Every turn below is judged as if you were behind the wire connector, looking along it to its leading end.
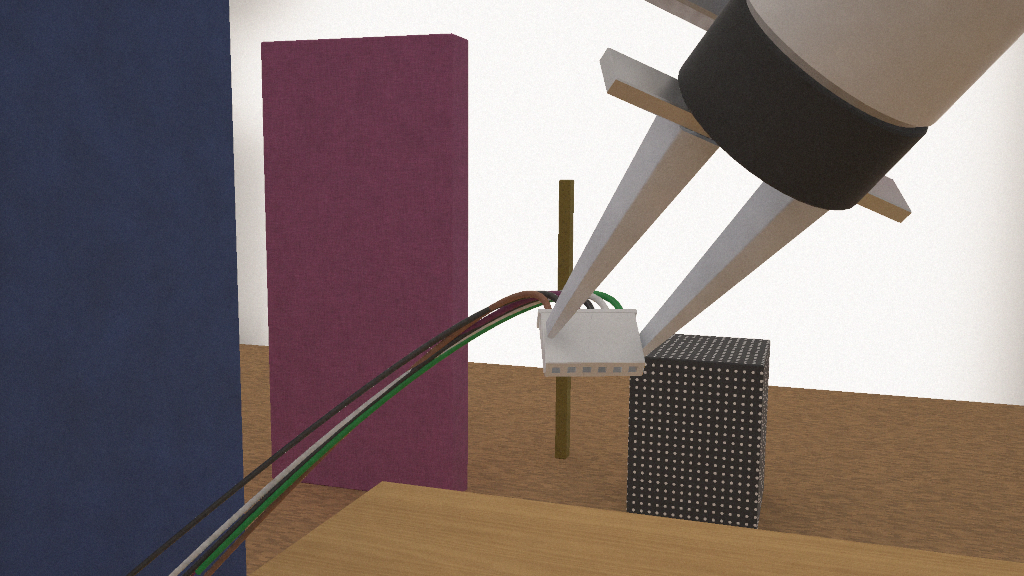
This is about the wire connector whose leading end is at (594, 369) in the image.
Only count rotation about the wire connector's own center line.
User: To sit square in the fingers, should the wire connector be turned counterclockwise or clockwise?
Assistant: counterclockwise

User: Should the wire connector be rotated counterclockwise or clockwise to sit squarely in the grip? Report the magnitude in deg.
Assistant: counterclockwise, 25°
